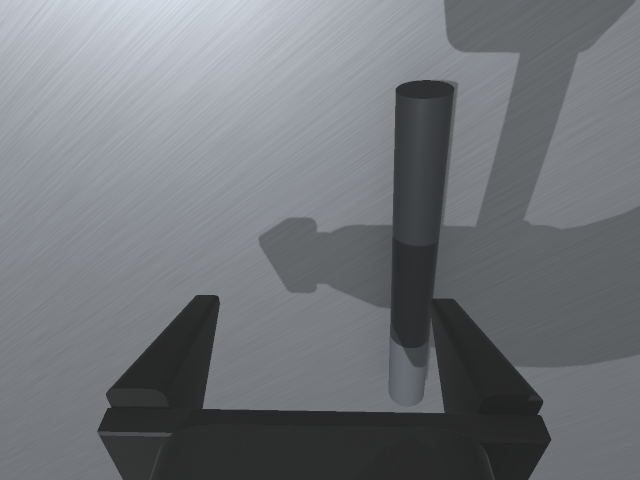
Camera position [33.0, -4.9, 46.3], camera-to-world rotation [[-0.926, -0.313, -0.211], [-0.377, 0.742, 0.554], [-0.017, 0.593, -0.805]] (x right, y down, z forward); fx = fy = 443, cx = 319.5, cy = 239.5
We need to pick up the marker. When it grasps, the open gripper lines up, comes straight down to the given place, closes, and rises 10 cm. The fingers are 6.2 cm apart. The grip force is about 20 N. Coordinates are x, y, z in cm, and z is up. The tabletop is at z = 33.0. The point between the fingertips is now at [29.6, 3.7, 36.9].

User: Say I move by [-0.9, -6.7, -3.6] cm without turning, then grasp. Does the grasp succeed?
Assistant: No

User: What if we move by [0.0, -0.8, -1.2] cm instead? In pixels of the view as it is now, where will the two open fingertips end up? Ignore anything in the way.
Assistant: [233, 255] and [435, 258]

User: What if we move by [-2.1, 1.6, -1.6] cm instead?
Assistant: [276, 315] and [451, 318]
